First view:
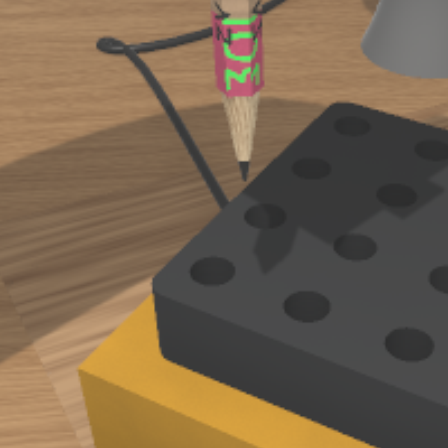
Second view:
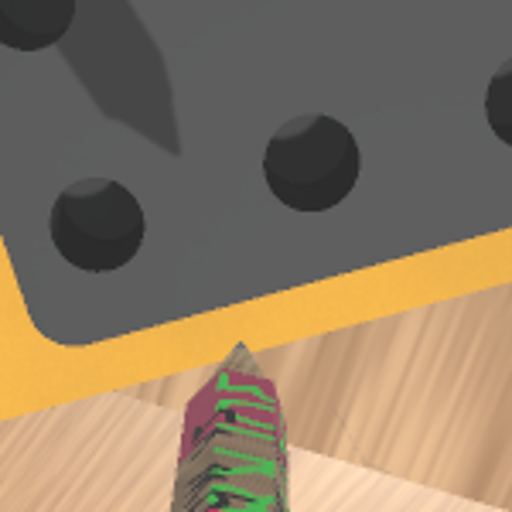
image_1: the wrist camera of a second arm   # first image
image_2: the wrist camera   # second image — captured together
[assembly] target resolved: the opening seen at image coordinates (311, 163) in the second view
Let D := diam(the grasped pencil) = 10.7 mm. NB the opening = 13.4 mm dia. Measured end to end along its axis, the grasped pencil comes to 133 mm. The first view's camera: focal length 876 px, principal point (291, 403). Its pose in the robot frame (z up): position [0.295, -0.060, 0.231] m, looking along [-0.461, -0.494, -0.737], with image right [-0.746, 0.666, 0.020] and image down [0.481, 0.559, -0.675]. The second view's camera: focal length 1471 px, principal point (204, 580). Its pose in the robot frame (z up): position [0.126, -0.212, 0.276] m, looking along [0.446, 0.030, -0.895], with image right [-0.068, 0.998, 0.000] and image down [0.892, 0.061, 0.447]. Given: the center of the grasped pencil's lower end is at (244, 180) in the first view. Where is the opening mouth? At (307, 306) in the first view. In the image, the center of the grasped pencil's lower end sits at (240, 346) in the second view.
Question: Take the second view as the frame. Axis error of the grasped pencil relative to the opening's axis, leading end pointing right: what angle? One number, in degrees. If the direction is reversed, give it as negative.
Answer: 2
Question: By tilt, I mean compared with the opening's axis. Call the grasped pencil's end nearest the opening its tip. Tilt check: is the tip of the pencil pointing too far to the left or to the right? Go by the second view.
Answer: right
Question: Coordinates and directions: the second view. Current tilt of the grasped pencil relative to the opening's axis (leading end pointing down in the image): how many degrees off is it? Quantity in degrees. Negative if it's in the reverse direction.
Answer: 0
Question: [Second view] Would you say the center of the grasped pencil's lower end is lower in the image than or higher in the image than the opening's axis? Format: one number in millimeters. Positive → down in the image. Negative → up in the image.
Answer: 13.0
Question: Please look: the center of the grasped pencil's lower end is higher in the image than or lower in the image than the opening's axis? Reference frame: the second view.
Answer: lower
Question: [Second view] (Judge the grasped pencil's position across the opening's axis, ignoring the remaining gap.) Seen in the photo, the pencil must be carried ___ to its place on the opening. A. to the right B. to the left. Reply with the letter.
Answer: A
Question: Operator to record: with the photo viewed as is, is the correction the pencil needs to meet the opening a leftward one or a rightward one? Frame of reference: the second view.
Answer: Rightward
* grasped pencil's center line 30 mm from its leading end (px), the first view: (238, 60)
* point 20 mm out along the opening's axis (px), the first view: (309, 249)
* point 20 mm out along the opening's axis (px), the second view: (322, 194)
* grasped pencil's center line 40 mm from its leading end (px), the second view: (233, 476)
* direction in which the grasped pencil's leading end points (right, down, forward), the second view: [0.04, -0.44, 0.90]
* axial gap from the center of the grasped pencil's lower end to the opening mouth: 42.1 mm
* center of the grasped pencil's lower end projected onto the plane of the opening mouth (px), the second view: (234, 256)
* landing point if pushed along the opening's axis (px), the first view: (247, 309)
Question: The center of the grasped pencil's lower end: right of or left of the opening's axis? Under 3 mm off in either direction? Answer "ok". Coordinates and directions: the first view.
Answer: left
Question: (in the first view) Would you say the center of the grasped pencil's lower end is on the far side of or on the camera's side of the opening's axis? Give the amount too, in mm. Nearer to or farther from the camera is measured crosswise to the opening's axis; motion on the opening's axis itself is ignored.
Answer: camera's side, 1.8 mm
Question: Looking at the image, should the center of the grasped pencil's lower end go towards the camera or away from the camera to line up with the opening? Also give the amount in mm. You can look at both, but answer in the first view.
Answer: away, 1.8 mm
